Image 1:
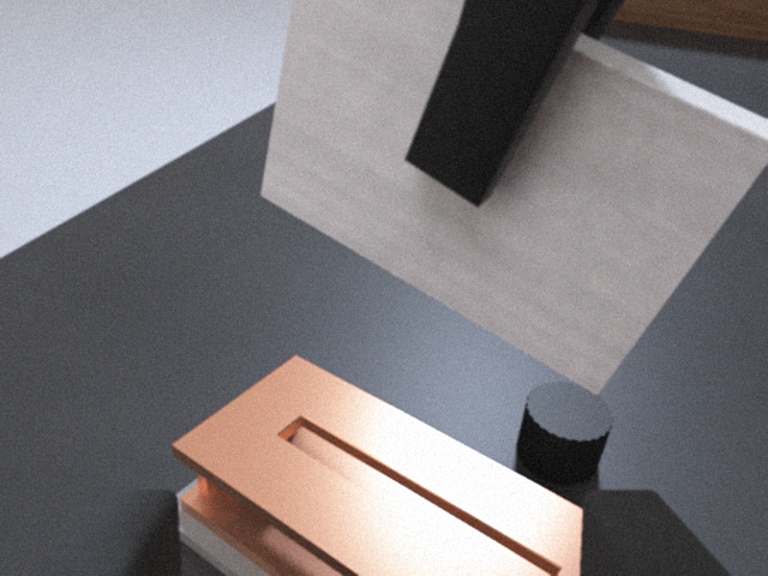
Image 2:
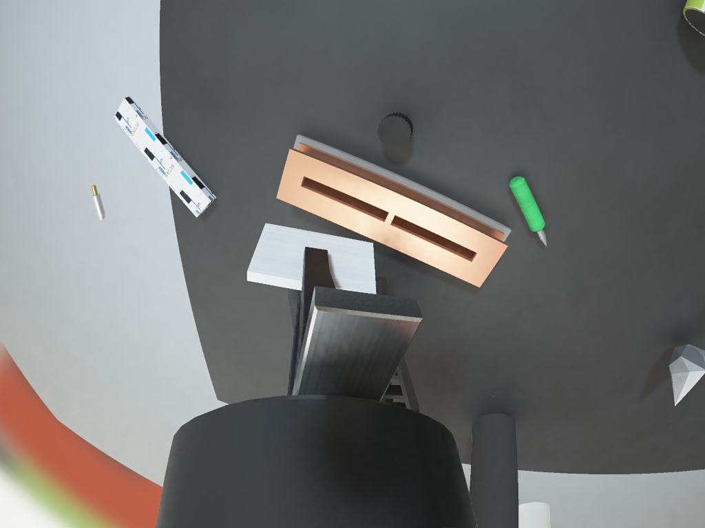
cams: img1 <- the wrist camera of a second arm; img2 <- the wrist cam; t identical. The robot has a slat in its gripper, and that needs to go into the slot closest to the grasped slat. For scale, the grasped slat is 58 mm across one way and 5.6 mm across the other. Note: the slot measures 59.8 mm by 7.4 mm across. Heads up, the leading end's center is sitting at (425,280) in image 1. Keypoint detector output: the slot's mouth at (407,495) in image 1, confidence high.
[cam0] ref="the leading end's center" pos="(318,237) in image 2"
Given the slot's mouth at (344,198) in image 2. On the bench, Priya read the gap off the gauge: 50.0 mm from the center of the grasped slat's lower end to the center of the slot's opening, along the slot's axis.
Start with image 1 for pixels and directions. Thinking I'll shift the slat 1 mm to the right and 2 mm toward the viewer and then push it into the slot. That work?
No. That move goes the wrong way. Tilt the slat's back end 12° to the left and 8° away from the viewer, pivoting on its leading end. Turn it 6° clockwise, as seen from its back end. Shift the slat 1 mm to the right and 2 mm away from the viewer. Then slide it straight in.
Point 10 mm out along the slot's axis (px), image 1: (411,458)
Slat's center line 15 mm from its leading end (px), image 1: (457,200)
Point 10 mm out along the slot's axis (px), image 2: (340,204)
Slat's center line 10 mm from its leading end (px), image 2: (317,248)
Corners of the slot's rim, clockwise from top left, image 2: (303,176), (388,212), (384,222), (300,186)
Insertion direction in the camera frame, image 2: [0.23, -0.52, 0.82]
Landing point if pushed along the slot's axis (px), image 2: (342,201)
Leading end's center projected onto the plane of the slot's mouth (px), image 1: (400,503)
